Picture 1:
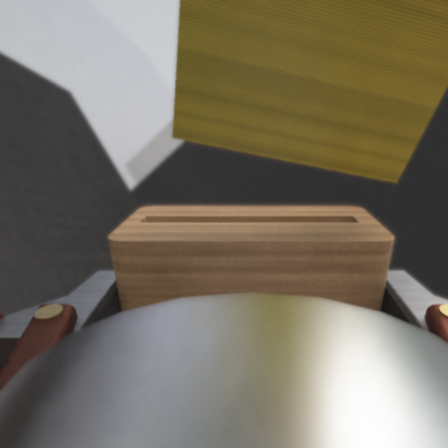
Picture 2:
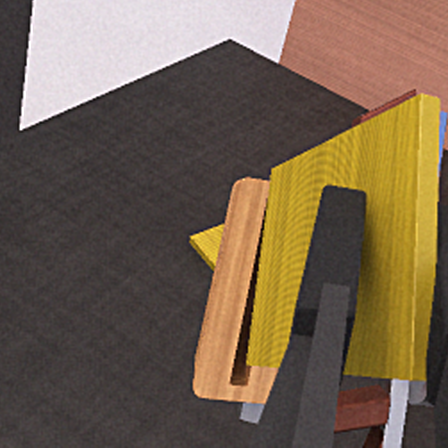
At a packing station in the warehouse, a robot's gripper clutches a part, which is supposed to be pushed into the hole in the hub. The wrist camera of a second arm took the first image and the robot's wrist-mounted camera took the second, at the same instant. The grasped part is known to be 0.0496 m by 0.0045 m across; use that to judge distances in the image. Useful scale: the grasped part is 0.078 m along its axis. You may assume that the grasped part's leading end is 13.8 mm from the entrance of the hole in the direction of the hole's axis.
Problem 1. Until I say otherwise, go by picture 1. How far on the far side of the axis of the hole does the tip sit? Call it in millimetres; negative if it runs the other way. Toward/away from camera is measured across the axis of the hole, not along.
1

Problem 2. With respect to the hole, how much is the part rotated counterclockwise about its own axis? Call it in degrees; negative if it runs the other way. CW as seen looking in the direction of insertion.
1.9

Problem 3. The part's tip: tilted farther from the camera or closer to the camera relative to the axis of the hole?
farther

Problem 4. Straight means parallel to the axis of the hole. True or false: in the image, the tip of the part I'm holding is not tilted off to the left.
False

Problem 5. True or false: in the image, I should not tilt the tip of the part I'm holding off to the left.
True

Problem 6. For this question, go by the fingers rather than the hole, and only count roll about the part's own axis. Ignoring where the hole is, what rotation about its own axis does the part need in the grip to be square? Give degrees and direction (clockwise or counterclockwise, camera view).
6.4° clockwise

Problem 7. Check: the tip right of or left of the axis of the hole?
right

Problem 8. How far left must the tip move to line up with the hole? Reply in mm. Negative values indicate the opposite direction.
9
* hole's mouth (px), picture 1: [249, 219]
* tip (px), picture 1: [288, 157]
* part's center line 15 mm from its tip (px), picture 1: [310, 82]
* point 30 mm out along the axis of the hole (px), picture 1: [249, 72]
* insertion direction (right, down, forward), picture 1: [0.00, 0.90, 0.43]
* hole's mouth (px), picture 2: [257, 289]
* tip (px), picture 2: [267, 262]
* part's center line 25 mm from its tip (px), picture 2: [305, 253]
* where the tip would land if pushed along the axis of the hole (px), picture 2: [263, 257]
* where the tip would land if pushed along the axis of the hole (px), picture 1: [285, 218]
